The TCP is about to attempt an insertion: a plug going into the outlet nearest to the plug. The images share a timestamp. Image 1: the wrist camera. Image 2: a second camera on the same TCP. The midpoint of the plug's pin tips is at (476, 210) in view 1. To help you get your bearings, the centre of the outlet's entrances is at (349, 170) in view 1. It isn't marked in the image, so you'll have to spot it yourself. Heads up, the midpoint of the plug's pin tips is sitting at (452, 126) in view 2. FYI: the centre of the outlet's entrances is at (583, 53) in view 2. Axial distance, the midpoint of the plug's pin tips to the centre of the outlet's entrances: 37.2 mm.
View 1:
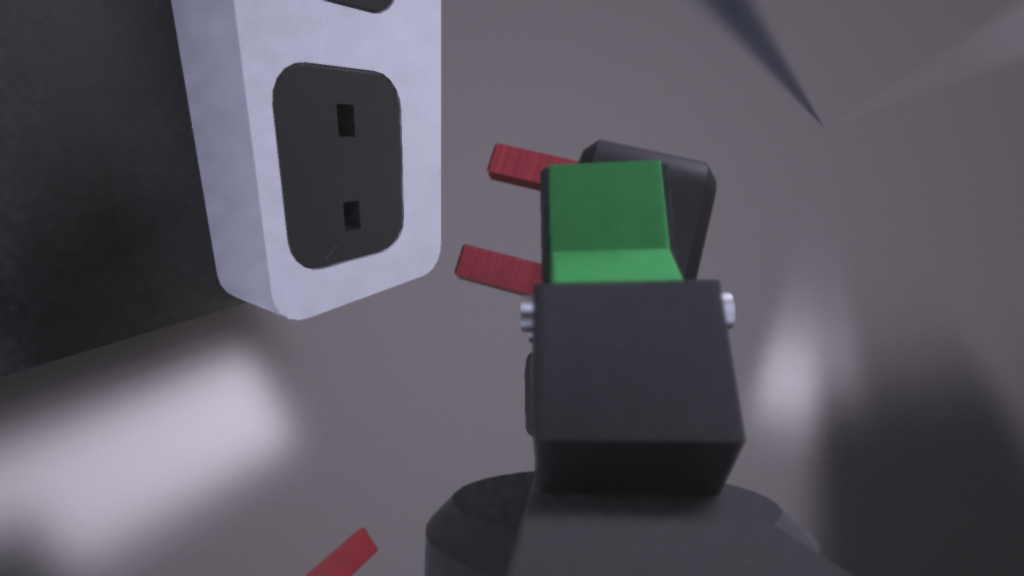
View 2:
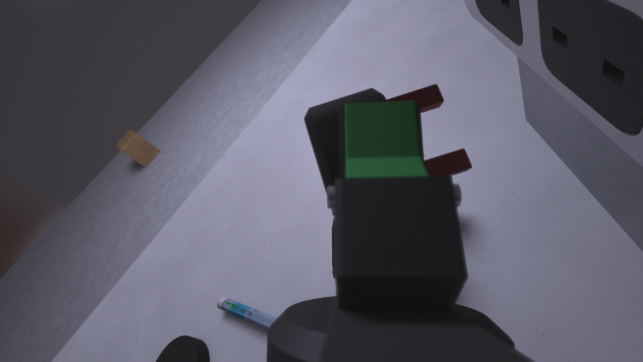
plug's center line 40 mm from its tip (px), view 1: (675, 259)
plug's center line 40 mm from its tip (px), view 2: (328, 165)
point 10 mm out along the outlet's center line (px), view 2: (543, 73)
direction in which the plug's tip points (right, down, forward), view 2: [0.95, -0.30, -0.03]
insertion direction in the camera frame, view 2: [0.85, -0.40, -0.35]
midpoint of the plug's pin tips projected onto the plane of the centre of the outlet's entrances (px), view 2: (593, 61)
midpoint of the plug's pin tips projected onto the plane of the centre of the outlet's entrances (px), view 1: (349, 187)

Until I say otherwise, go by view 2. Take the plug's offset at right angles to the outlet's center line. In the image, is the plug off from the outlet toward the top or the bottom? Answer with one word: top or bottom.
bottom

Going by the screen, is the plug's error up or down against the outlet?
The error is down on the screen.

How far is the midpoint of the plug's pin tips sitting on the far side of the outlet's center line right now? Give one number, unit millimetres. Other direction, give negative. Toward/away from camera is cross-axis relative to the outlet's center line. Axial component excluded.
-2.8

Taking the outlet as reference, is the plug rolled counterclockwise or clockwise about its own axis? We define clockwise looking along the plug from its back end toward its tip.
clockwise

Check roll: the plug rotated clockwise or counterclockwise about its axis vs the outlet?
clockwise

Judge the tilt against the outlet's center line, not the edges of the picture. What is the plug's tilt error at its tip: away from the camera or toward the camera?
The tip is off by 18.6° away from the camera.

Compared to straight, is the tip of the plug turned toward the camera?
No

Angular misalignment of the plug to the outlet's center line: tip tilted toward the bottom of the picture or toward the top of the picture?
down

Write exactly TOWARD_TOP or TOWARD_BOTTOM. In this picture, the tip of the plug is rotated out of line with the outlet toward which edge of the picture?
TOWARD_BOTTOM

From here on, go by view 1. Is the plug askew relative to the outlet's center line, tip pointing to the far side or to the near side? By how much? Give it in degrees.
near side, 19.7°
